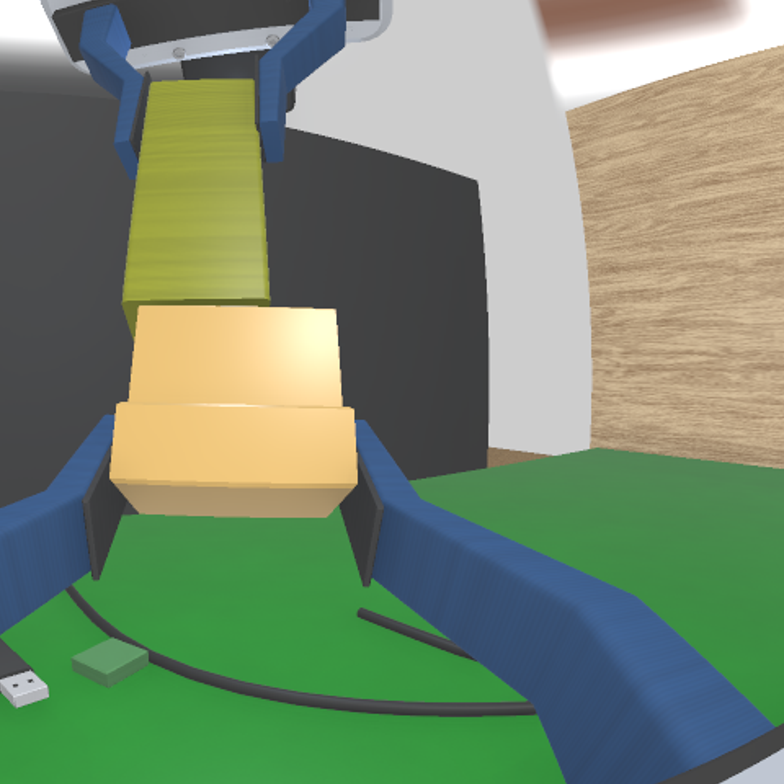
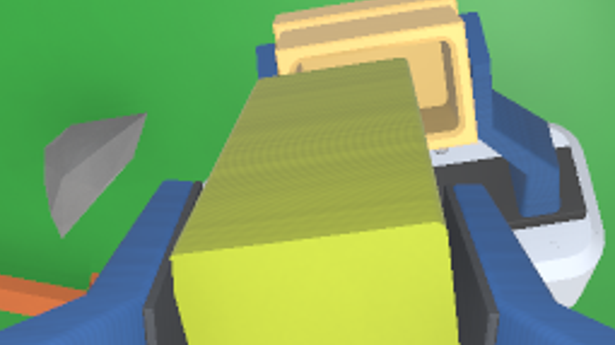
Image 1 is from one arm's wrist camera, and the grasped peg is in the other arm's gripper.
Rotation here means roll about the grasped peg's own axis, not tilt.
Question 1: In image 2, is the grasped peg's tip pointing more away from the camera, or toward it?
Away
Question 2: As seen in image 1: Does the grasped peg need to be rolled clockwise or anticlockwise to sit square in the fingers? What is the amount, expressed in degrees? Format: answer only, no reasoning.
Anticlockwise, 10 degrees
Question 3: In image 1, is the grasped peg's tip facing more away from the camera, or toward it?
Toward
